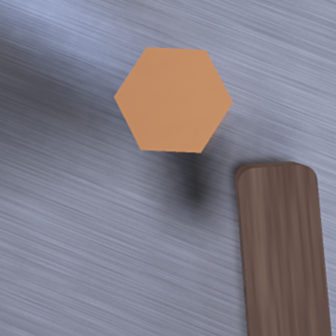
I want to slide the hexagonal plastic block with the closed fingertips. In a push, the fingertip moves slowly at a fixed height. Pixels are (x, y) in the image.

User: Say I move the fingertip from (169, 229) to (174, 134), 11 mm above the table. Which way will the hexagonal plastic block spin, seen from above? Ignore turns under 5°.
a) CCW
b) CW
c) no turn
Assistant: c
